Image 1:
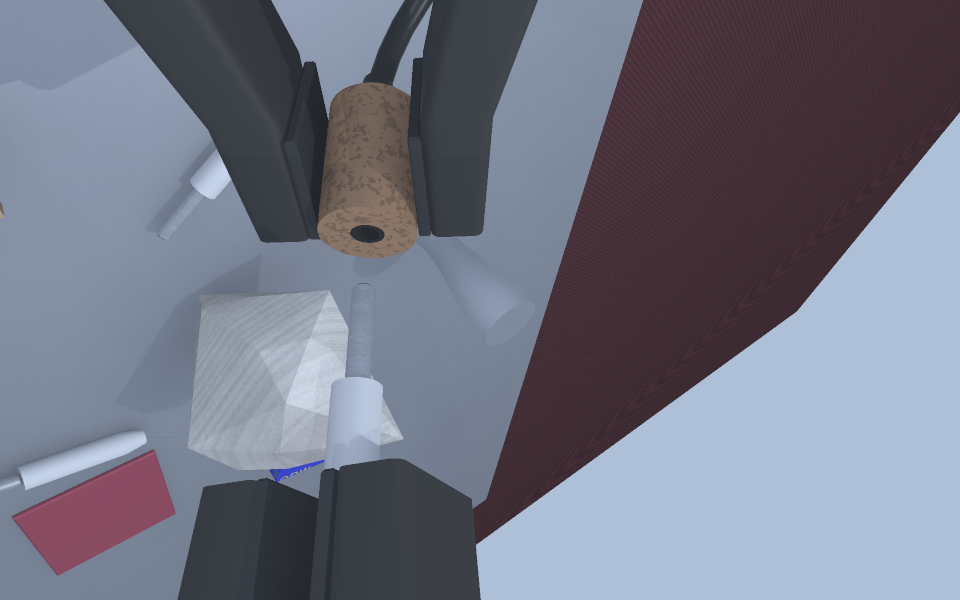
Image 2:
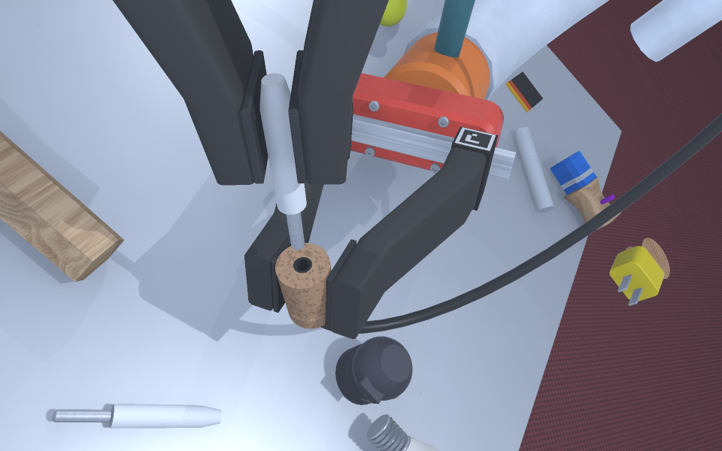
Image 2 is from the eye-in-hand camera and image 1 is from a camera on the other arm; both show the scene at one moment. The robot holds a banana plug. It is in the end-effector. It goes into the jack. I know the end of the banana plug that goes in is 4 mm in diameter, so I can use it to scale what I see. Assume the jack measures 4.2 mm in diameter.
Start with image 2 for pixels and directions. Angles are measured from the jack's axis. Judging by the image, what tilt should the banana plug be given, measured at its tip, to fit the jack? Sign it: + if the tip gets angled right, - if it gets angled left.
3°
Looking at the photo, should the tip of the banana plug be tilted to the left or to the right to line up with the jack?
To the right.
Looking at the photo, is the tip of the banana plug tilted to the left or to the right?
To the left.
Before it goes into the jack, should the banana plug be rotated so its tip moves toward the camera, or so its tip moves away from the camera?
It should be rotated so its tip moves away from the camera.
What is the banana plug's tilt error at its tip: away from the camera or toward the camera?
The tip is off by 3° toward the camera.
